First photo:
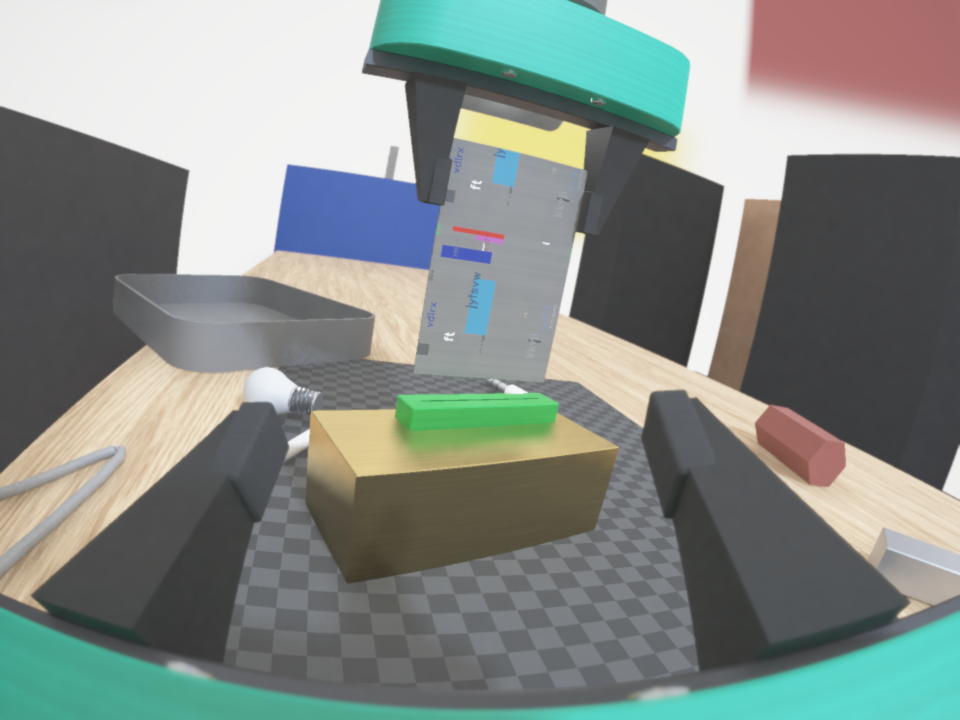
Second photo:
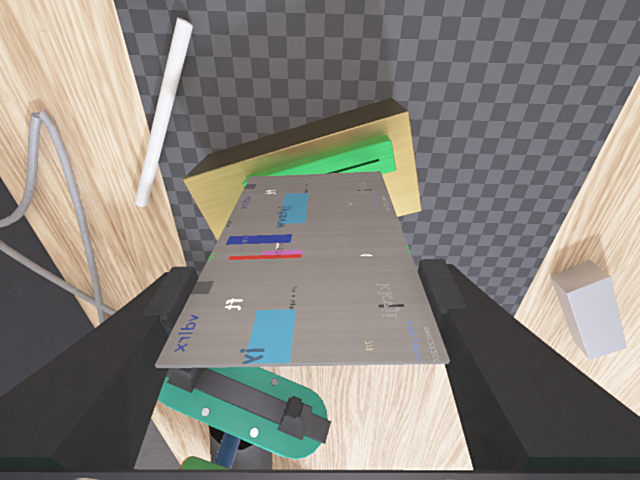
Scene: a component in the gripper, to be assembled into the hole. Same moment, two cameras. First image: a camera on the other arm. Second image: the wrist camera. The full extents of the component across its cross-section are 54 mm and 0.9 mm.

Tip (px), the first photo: (481, 378)
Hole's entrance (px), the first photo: (484, 399)
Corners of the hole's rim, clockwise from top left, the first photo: (422, 400), (535, 397), (537, 398), (424, 401)
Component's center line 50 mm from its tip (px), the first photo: (505, 249)
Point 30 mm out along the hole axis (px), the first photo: (498, 323)
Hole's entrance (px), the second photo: (318, 176)
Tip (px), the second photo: (314, 174)
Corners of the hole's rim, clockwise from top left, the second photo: (262, 191), (376, 159), (377, 161), (263, 193)
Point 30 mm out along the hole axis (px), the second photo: (317, 207)
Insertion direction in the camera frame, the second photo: [0.01, -0.54, 0.84]
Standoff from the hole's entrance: 7.4 mm
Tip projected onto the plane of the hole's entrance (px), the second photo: (315, 168)
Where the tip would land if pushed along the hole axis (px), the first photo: (478, 396)
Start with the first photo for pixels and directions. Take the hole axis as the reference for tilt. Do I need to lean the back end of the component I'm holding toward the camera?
No.
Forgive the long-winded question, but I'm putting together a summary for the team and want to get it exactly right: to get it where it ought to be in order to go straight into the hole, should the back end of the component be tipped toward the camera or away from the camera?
Away
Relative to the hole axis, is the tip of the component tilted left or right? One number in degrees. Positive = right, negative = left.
0
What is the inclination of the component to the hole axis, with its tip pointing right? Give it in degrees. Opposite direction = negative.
0
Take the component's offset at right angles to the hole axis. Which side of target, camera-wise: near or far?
Far.
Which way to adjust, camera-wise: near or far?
Near.
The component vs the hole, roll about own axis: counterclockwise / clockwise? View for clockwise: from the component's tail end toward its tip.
Clockwise
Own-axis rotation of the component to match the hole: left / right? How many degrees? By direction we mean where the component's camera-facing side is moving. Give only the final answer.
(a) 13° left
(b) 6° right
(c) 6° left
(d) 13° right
d
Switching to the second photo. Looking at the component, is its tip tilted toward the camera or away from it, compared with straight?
toward
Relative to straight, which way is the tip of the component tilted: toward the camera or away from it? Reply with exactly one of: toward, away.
toward
